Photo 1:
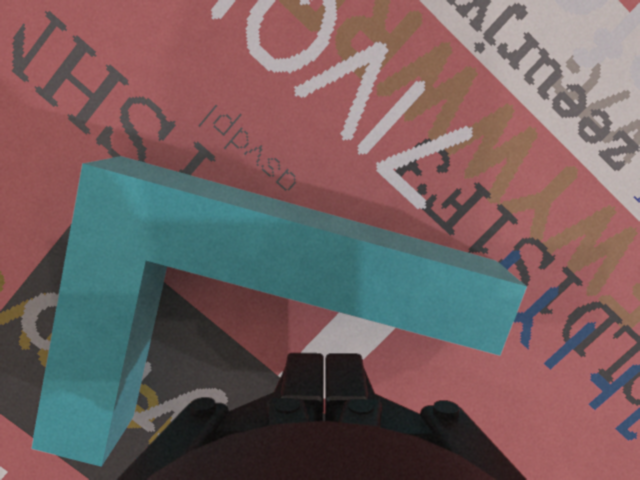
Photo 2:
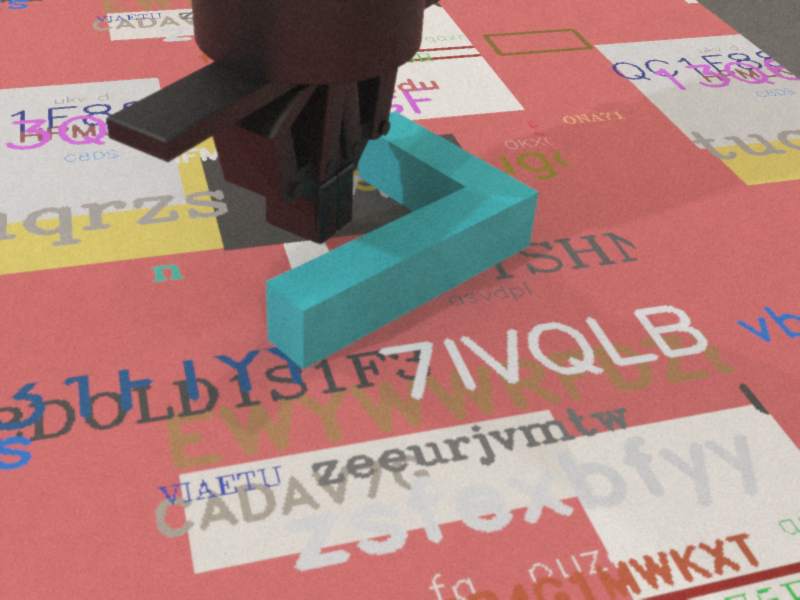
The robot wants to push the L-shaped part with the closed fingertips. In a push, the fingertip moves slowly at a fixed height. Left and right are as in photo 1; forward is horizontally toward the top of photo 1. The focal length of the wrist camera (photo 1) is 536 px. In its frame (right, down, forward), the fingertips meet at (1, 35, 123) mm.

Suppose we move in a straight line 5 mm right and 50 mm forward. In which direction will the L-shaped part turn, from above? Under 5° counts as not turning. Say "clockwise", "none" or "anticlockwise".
anticlockwise

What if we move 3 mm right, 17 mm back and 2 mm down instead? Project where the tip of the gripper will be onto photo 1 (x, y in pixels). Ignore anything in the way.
(337, 456)

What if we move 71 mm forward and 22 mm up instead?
(324, 59)
